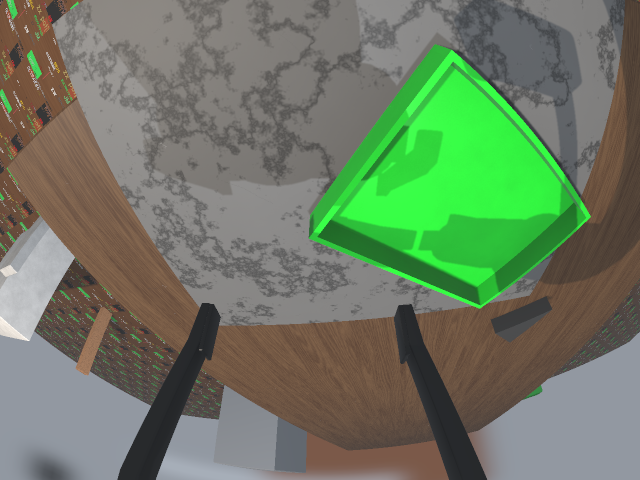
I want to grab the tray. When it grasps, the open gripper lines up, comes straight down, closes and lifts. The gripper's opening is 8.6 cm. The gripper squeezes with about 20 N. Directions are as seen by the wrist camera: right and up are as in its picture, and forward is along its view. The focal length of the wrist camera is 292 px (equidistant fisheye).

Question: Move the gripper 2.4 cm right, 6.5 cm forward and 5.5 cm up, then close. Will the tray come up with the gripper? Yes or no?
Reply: No

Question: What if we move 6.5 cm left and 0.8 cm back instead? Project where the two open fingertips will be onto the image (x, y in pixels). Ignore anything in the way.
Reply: (108, 303) and (255, 316)

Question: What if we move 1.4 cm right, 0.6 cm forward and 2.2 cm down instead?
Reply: (249, 350) and (415, 348)

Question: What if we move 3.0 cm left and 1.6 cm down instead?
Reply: (168, 334) and (332, 344)

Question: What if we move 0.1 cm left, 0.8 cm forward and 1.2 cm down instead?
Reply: (222, 328) and (389, 330)
